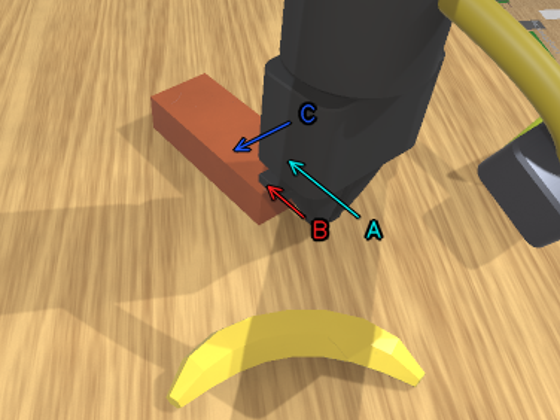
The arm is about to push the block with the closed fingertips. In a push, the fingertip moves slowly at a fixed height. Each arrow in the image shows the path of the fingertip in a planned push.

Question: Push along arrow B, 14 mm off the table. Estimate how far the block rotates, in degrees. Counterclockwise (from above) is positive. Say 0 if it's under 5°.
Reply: 0
